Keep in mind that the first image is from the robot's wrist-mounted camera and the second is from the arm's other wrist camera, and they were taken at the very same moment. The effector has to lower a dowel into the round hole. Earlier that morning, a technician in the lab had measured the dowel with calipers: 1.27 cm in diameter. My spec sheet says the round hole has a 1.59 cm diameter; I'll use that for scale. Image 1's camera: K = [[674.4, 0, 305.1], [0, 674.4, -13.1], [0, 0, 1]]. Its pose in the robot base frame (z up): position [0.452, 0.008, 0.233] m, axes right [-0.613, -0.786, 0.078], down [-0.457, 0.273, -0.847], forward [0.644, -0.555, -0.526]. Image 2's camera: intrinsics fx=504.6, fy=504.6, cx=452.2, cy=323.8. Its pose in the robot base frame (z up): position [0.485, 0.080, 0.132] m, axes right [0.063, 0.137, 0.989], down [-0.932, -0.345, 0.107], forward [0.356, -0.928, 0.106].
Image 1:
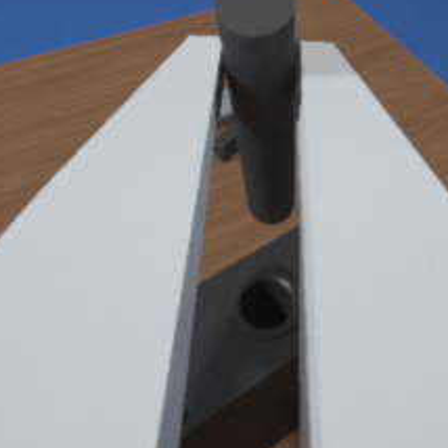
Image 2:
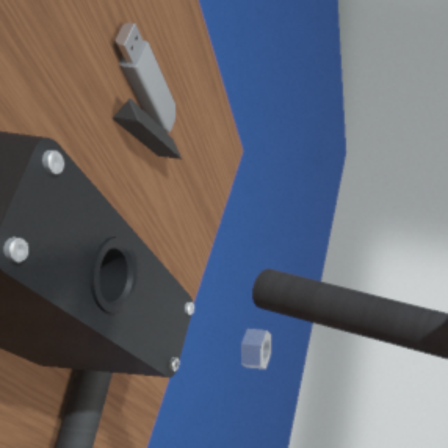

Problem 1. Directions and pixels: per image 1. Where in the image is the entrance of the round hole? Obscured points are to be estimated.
(266, 301)
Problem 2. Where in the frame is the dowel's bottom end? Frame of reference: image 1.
(271, 200)
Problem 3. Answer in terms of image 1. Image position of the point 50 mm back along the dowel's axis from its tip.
(264, 116)
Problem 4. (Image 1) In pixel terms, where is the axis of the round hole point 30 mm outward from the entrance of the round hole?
(271, 235)
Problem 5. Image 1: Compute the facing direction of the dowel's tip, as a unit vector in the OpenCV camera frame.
[-0.01, 0.60, 0.80]
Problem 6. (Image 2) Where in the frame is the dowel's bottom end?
(265, 288)
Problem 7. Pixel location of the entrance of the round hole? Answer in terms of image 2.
(117, 275)
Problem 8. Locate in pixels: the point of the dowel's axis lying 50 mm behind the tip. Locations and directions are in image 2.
(414, 327)
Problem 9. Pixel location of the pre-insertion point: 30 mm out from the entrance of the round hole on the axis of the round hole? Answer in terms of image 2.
(221, 286)
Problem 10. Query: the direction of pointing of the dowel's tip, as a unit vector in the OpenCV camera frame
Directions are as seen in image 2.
[-0.94, -0.24, 0.24]
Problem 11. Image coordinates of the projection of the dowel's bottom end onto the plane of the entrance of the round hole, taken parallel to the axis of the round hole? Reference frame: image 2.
(118, 272)
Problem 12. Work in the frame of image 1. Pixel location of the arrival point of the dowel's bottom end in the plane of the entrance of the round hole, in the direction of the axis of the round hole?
(264, 298)
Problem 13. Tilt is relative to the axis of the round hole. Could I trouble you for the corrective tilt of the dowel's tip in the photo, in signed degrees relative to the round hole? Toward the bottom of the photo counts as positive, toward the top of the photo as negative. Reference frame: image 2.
+7.3°
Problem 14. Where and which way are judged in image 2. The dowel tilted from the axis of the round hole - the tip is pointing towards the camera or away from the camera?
Away
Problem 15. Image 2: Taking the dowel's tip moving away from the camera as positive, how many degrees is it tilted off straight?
20.5°
